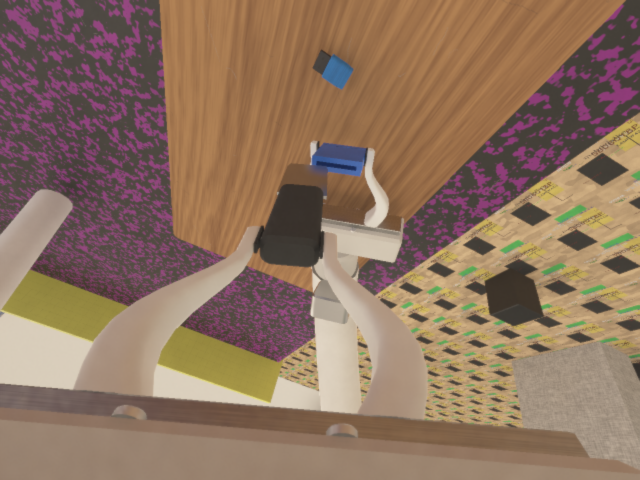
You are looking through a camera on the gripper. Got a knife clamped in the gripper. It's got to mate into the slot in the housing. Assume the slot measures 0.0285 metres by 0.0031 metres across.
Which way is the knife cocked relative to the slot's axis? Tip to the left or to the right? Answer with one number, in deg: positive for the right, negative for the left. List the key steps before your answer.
Tip at [308, 165]
50 mm back along its center line: [302, 194]
If it were straight, that would be at [285, 191]
The difference has a component of 15.8 px to the right
At about 1.75 px/mm, that's 15.8 / 1.75 = 9.0 mm
Its back end leans asin(9.0 / 50) = 10° that way, so its tip points to the left
=> -10

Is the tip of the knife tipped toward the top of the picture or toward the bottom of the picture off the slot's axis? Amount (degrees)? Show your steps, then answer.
Tip at [308, 165]
50 mm back along its center line: [302, 194]
If it were straight, that would be at [285, 191]
The difference has a component of 1.5 px toward the bottom of the picture
At about 1.7 px/mm, that's 1.5 / 1.7 = 0.9 mm
Its back end leans asin(0.9 / 50) = 1° that way, so its tip points toward the top of the picture
=> up, 1 degree

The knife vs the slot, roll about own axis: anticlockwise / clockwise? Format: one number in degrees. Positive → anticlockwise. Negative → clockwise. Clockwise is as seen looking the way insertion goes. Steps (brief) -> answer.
Across its tip, its midline runs from [291, 163] to [325, 166]
Matched to the slot, that would run from [291, 163] to [325, 166]
So it's rolled about 0°
=> 0

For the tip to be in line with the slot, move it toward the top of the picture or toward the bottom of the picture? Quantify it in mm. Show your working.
Tip at [308, 165], slot at [336, 165]
Gap along the axis ≈ 4.6 mm
Pushed straight in, it lands at [310, 163]
Its miss has a component of 0.7 px toward the top of the picture
Scale that way ≈ 1.41 px/mm
Offset = 0.7 / 1.41 = 0.5 mm
=> down, 0.5 mm

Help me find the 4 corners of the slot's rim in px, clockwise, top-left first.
[316, 160], [356, 166], [356, 170], [316, 165]

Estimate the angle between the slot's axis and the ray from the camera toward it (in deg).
19 degrees

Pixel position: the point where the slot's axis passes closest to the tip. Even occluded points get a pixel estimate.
[334, 167]
